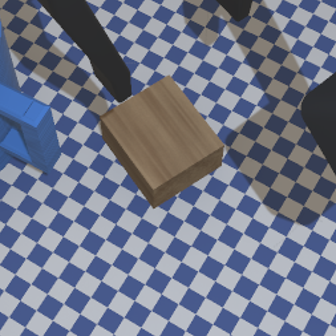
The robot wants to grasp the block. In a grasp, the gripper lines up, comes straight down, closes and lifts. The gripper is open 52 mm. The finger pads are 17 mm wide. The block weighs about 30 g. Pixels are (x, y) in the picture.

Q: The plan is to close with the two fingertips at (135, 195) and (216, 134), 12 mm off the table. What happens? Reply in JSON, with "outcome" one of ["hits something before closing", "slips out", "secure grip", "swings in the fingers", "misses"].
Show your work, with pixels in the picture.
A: Way in: clear.
The fingers overlap it by 14 mm from their tips.
Width at the pads: 42 mm
Once gripped, the pads press on it about 5° from head-on.
Weight: about 30 g
Center of mass: (161, 141), 15 mm horizontally from the middle of where it's gripped
The pads can hold that.
Answer: {"outcome": "secure grip"}
